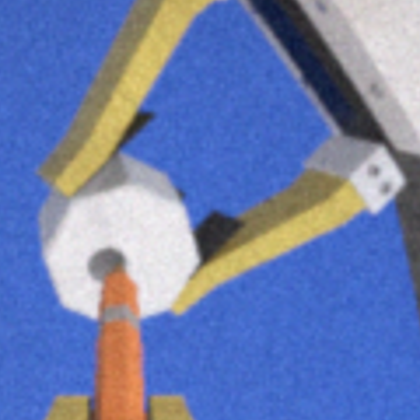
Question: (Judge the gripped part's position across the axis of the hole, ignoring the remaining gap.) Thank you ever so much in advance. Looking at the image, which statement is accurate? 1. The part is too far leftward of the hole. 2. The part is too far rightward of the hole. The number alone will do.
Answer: 2

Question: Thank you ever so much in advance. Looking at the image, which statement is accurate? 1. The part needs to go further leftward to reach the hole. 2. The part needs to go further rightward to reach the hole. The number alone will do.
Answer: 1

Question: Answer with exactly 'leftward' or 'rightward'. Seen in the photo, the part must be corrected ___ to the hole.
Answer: leftward

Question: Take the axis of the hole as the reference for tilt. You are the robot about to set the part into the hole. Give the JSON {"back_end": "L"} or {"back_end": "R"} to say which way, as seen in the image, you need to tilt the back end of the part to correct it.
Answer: {"back_end": "R"}

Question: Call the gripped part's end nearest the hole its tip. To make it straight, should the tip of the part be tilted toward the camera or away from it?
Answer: The tip should be tilted 5° toward the camera.
